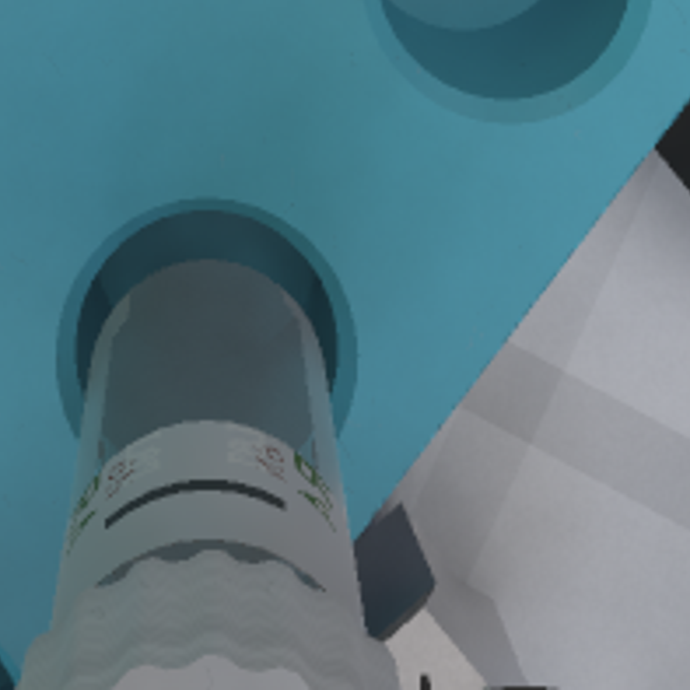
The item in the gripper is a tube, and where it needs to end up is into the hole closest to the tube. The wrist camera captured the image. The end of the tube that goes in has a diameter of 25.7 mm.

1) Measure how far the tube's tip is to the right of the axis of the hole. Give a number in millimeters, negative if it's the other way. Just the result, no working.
0.1

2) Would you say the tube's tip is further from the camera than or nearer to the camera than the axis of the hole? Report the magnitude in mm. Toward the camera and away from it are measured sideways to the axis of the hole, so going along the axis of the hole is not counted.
Further, 1.8 mm

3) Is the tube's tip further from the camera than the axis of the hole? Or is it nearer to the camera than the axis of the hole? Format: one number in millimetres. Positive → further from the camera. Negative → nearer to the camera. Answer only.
1.8

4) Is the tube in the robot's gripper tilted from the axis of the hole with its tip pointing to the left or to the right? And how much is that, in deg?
Left, 0.1 degrees

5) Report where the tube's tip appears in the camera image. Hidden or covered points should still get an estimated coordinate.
(207, 379)

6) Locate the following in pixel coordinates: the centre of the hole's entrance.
(206, 356)

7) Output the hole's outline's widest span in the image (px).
282 px

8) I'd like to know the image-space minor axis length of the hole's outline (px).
264 px

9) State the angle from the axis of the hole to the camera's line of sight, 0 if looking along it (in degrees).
24.5 degrees

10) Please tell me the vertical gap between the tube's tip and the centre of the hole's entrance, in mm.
1.3 mm

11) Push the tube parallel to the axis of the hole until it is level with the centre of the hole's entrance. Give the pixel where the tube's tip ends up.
(207, 373)

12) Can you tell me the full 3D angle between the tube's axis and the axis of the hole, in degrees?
0.2 degrees
